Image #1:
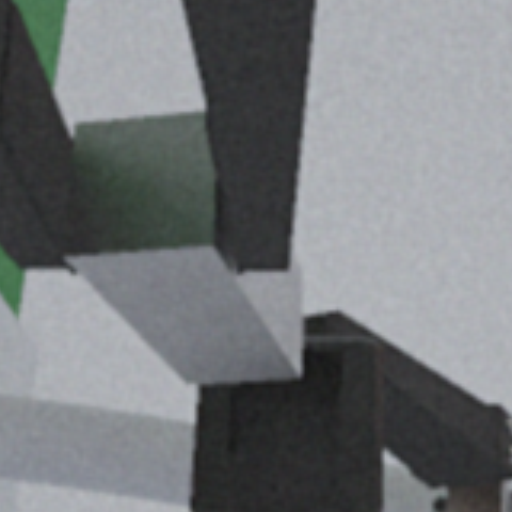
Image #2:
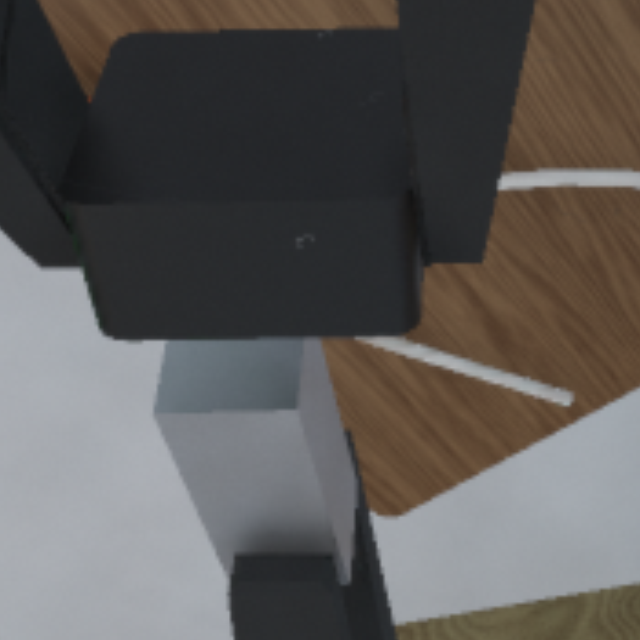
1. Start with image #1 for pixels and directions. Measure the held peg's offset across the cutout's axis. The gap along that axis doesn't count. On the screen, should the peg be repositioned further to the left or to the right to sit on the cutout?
It should be repositioned further to the right.
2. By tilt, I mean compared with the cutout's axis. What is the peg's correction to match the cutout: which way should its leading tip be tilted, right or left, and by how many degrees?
Left, 10 degrees
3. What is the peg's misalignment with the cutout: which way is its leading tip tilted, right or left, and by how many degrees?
Right, 10 degrees
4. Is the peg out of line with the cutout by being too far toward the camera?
No
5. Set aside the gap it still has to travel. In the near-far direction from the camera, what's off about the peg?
It's too far from the camera.
